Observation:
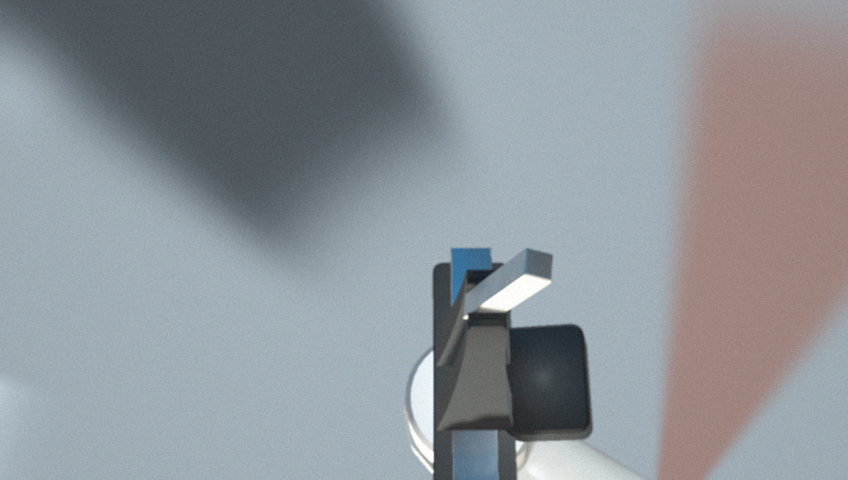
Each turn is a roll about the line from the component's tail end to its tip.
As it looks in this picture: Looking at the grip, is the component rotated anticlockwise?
No
